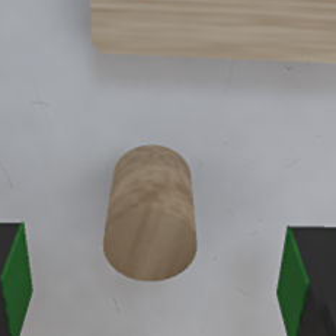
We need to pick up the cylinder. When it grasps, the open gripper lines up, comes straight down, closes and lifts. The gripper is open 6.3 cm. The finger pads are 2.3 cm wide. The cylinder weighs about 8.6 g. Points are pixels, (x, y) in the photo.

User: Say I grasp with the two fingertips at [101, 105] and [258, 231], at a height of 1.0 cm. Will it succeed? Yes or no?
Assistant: Yes
